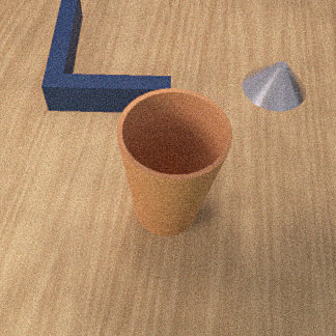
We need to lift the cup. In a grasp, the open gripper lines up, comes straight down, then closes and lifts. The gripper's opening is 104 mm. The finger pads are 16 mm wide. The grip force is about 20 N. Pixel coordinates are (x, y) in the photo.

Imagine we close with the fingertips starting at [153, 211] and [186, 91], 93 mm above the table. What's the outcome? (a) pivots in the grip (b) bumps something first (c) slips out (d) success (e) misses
d
